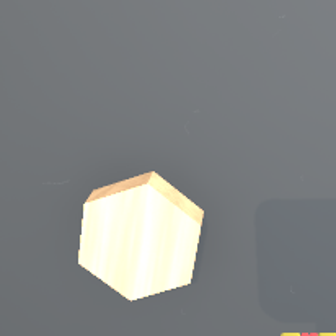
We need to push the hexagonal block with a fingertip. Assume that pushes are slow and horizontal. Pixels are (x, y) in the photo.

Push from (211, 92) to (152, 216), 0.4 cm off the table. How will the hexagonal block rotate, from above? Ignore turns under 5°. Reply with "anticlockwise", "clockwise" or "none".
none
